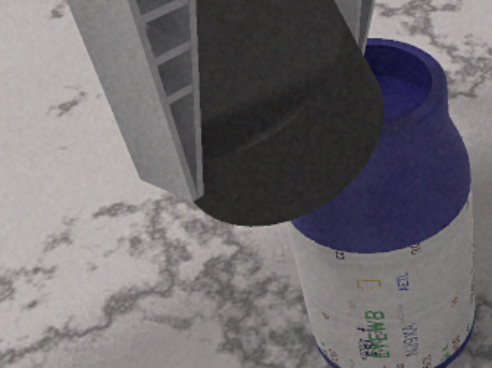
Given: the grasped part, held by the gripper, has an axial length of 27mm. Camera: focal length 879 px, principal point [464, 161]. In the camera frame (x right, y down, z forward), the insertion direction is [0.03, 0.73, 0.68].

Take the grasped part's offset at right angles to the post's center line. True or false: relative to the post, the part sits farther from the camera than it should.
False
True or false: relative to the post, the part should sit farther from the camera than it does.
True
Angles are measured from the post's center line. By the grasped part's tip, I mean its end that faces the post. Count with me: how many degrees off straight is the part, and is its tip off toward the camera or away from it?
12 degrees, away from the camera.
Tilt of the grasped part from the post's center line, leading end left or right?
right
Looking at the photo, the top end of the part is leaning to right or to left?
left
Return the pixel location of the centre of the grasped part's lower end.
[280, 130]
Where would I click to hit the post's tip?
[363, 84]
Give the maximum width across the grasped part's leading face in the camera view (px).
220
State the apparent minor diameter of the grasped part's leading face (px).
161
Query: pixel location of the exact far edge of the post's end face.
[353, 39]
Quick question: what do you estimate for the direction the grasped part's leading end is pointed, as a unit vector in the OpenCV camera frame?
[0.24, 0.52, 0.82]
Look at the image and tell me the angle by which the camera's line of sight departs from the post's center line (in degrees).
53
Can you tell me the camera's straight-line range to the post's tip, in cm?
23.2 cm
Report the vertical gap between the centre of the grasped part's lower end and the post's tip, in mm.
9
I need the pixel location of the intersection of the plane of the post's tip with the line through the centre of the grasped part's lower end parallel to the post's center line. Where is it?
[286, 160]
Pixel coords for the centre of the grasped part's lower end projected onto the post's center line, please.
[359, 55]
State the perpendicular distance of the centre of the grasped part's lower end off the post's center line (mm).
33
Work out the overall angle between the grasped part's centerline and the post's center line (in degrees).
19
